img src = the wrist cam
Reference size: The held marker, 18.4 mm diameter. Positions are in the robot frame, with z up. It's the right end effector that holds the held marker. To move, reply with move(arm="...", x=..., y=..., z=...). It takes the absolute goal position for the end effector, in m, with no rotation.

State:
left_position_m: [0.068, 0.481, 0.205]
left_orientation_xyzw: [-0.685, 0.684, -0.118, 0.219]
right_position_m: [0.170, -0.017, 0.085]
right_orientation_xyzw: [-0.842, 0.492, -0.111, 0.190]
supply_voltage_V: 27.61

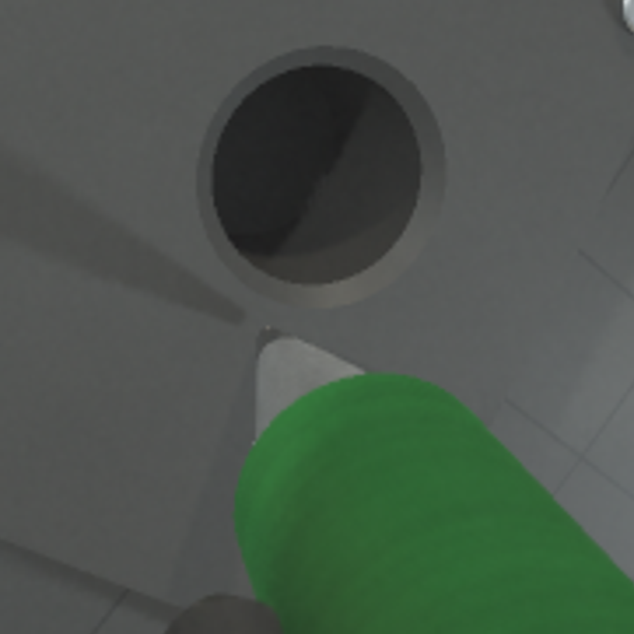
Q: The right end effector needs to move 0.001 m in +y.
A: move(arm="right", x=0.170, y=-0.016, z=0.085)
